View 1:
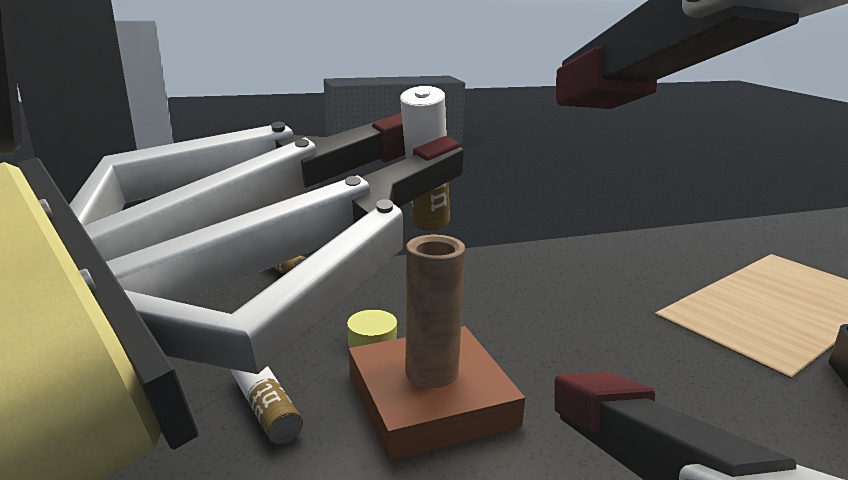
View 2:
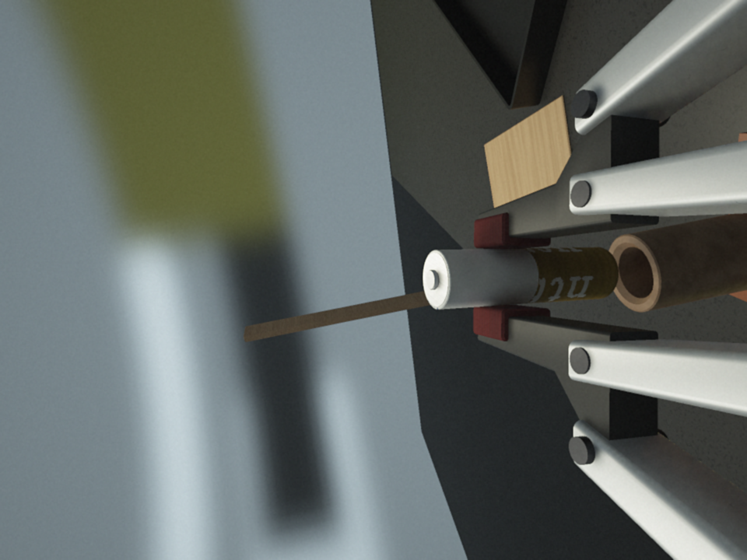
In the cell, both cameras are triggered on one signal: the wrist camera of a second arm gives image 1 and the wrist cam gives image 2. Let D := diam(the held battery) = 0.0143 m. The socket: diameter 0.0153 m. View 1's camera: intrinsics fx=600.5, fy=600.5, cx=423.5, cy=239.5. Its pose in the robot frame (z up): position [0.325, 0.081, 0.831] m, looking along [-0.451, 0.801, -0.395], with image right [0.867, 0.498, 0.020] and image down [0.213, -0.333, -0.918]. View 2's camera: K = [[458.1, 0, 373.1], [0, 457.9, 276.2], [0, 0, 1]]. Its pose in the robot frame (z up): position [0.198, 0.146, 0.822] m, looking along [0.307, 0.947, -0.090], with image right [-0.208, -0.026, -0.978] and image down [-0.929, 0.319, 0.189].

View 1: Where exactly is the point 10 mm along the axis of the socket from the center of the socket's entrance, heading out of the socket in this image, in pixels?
[436, 221]
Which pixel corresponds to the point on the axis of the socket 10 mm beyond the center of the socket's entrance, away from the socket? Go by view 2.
[598, 280]
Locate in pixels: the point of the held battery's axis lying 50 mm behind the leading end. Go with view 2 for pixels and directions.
[434, 279]
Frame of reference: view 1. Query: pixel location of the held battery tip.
[430, 219]
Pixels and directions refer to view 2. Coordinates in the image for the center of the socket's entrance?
[630, 273]
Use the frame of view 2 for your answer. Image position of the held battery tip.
[598, 272]
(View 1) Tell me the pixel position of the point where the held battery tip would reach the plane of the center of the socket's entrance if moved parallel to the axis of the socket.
[430, 251]
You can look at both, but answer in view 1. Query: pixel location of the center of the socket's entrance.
[435, 245]
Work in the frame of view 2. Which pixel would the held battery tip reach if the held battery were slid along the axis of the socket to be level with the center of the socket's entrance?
[641, 264]
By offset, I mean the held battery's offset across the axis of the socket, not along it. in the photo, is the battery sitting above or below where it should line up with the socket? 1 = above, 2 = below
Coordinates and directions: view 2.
1
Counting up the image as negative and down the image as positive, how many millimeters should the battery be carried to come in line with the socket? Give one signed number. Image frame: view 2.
+2.0 mm
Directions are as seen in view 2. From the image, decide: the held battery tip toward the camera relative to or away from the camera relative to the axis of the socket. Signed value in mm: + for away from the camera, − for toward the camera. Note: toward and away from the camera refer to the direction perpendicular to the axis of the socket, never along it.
-5.6
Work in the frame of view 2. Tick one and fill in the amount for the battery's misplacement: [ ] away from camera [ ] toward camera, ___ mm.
Toward camera, 5.6 mm
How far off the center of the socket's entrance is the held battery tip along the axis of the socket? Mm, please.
12.9 mm
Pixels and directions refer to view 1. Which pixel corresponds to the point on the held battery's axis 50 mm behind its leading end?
[422, 95]
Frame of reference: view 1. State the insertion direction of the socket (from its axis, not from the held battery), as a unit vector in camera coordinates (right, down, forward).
[-0.02, 0.92, 0.40]
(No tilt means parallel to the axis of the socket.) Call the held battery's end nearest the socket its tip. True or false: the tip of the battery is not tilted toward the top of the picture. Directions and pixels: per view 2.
True
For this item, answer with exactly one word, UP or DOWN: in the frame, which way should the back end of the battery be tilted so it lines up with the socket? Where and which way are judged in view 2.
DOWN
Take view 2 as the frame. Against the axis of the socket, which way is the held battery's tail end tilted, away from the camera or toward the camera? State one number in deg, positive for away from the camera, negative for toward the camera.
-15
